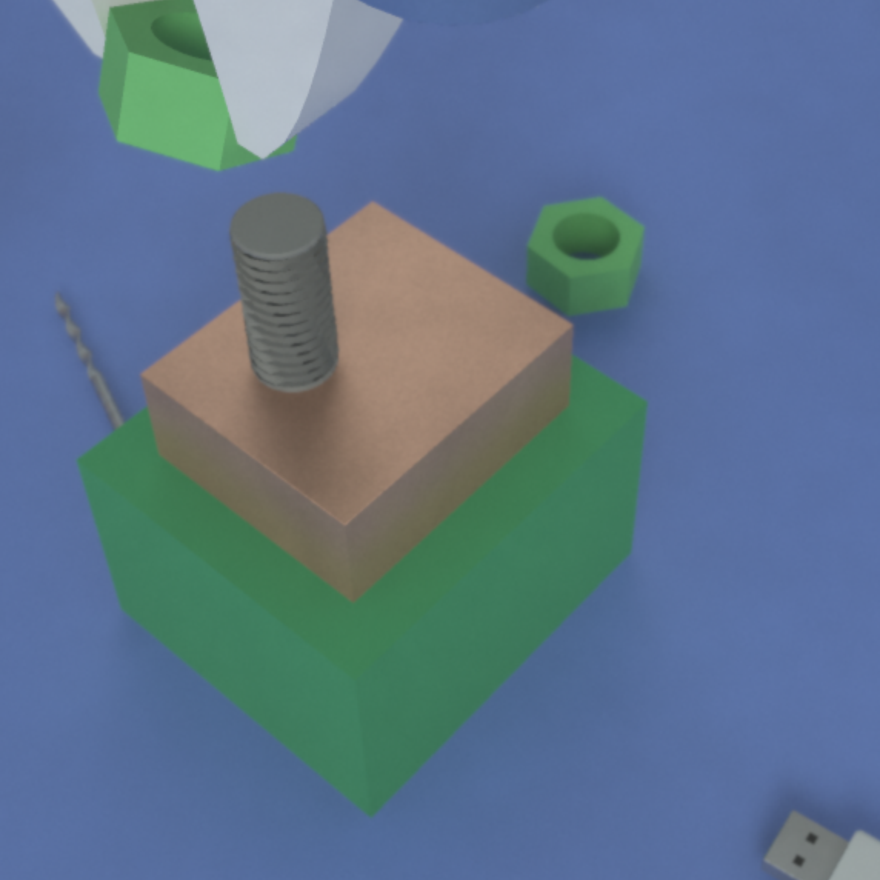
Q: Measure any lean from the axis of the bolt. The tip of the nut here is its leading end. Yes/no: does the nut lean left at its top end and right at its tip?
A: no

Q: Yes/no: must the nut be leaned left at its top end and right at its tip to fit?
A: yes

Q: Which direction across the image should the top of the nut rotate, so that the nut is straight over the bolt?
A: Left

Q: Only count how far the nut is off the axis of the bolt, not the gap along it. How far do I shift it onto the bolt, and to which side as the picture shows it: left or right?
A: 10 mm to the right

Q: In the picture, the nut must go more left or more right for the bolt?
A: More right

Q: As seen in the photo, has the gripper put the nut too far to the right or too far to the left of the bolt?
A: It has put it too far to the left.

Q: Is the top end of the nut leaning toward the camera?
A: No

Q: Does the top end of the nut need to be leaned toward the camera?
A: Yes

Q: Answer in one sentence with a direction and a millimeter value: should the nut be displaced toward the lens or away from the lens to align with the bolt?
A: It should be displaced 8 mm away from the lens.

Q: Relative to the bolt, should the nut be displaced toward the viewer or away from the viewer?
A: Away from the viewer
